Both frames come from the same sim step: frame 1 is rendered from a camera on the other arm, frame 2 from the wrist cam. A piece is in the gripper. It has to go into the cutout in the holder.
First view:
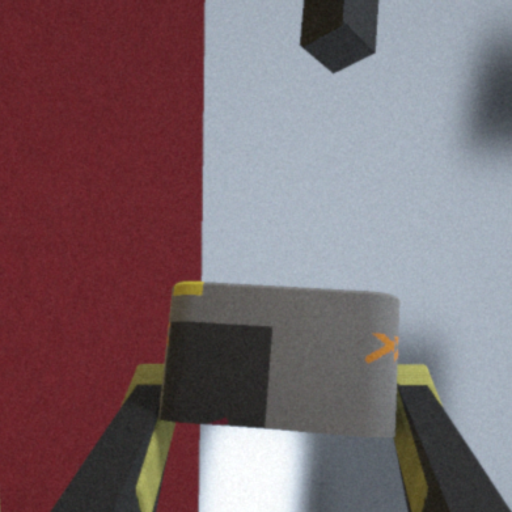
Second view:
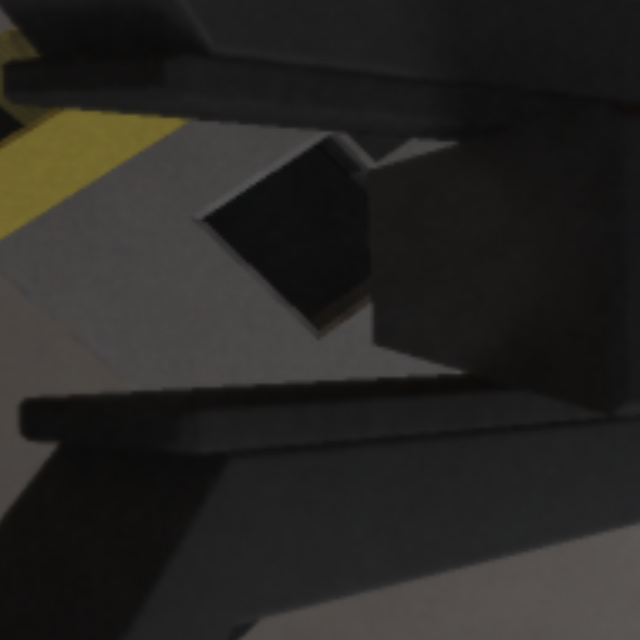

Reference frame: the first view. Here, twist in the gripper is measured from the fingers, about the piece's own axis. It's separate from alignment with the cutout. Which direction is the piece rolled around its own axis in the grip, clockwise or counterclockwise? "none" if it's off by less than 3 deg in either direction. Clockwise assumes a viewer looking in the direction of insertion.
none

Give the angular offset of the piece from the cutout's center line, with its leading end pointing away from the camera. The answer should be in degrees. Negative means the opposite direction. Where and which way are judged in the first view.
-1

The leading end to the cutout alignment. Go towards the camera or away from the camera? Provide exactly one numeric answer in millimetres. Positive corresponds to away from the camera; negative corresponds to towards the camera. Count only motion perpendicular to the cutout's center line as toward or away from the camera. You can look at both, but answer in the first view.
-2

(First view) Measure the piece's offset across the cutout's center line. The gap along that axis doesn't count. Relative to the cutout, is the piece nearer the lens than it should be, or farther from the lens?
Farther
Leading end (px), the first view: [337, 51]
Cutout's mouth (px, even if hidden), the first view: [298, 308]
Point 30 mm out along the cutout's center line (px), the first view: [306, 190]
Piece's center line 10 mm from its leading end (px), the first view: [340, 18]
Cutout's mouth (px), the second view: [327, 231]
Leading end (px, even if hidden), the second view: [468, 259]
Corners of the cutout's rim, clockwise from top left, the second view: [201, 218], [335, 131], [443, 243], [319, 331]
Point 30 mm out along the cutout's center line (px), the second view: [352, 228]
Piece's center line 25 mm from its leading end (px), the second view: [527, 259]
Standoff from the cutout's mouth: 70 mm
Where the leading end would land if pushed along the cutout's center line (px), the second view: [378, 257]
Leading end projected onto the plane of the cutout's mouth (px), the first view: [321, 310]

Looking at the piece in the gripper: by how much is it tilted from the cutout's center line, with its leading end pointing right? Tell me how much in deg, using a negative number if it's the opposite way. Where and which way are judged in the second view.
-1
